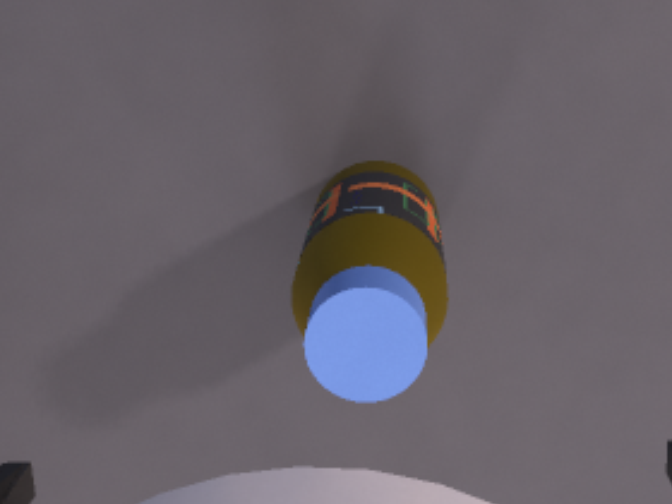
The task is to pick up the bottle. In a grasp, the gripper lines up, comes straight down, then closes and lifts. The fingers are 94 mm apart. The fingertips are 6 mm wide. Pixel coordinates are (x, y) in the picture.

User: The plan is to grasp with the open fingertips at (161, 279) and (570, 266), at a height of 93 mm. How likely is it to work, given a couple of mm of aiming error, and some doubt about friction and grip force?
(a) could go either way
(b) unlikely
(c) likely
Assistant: b
